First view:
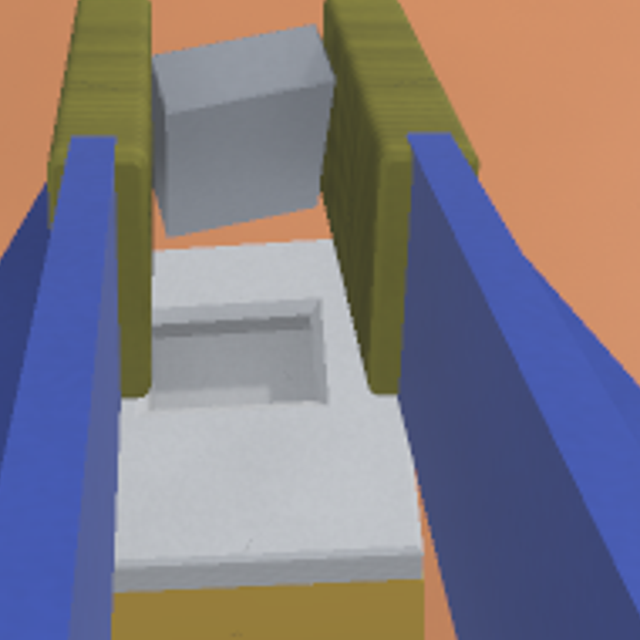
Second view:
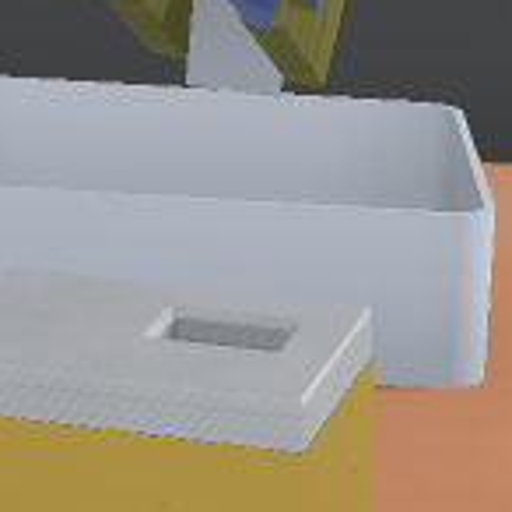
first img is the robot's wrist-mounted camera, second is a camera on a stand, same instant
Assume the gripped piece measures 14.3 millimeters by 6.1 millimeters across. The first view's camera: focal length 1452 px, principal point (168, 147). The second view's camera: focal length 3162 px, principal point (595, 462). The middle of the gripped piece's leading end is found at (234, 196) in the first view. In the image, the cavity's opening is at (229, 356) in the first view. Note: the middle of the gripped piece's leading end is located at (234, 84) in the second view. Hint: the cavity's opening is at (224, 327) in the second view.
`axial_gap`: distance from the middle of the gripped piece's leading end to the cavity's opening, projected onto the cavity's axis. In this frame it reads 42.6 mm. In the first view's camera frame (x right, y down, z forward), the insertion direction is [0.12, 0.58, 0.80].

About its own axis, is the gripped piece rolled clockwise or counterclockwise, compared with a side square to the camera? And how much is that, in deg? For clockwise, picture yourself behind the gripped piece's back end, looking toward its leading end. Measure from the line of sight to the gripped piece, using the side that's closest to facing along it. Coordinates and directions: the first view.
Counterclockwise, 17.8°
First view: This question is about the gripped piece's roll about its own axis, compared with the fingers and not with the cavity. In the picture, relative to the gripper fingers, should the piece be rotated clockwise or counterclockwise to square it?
It should be rotated clockwise.
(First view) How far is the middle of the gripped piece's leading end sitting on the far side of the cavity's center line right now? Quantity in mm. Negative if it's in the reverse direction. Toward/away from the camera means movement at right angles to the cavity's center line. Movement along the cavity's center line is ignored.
-6
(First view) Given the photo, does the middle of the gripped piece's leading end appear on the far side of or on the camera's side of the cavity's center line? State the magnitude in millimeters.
Camera's side, 6 mm
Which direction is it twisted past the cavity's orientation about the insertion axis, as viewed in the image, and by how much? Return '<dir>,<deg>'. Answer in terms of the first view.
counterclockwise,12.9
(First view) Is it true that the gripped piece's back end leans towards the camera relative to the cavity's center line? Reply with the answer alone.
Yes
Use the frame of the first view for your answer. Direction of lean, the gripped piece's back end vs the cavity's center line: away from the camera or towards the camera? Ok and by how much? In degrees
Towards, 3.2°
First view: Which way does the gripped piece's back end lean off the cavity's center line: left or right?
Right
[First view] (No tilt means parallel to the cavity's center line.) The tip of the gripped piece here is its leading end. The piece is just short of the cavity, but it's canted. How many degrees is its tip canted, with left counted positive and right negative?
+6.0°
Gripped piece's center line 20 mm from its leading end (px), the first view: (242, 68)
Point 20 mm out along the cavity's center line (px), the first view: (214, 269)
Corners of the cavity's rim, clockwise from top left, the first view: (148, 319), (309, 309), (315, 395), (147, 404)
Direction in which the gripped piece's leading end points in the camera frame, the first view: [0.01, 0.55, 0.83]
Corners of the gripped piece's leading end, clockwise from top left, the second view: (189, 71), (282, 82), (279, 97), (185, 85)
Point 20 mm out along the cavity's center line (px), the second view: (223, 209)
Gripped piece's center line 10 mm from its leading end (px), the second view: (240, 22)
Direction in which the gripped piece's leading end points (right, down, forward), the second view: [-0.14, 0.87, 0.46]
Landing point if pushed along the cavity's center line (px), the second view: (235, 343)
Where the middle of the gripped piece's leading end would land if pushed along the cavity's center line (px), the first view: (263, 399)
